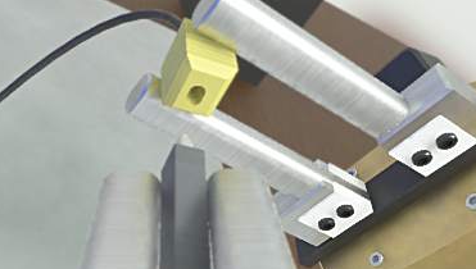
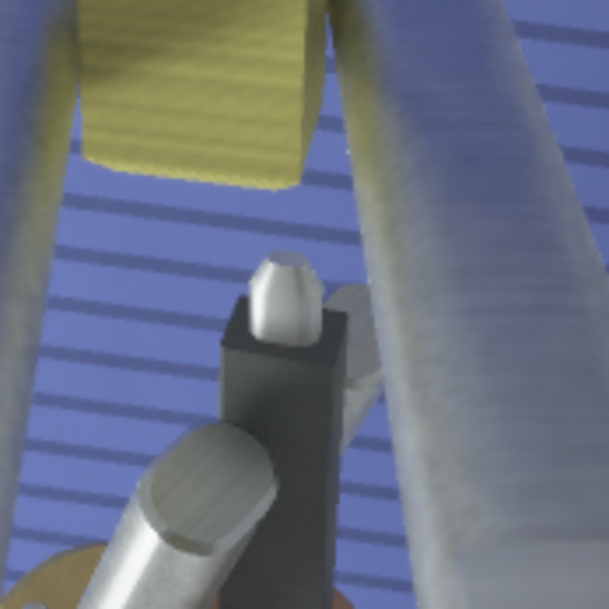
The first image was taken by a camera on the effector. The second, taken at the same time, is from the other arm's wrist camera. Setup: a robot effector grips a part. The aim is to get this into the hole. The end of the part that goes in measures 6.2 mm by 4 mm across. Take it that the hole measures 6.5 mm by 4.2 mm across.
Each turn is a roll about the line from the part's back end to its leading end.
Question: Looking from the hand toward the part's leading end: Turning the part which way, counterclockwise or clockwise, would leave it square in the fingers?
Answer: counterclockwise
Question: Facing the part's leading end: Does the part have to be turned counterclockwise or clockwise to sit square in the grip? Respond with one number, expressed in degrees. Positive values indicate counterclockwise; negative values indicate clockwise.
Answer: -21
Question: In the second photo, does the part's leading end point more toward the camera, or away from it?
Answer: toward
